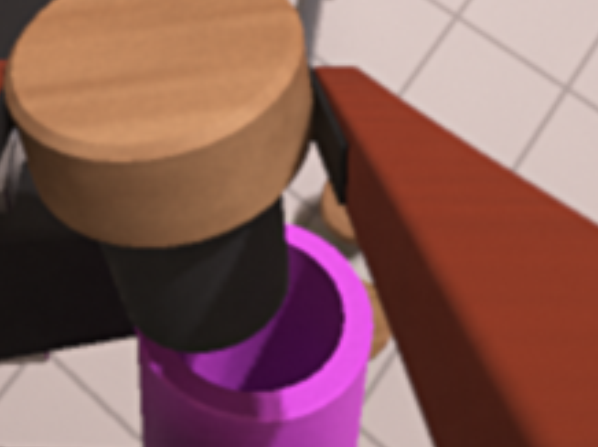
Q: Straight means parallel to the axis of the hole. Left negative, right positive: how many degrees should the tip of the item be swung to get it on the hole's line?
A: -8.8°

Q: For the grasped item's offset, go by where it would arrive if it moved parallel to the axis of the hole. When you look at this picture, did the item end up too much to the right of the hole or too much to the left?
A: left

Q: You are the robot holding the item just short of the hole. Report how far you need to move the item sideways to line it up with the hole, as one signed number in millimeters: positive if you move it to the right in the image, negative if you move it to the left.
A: +5.6 mm
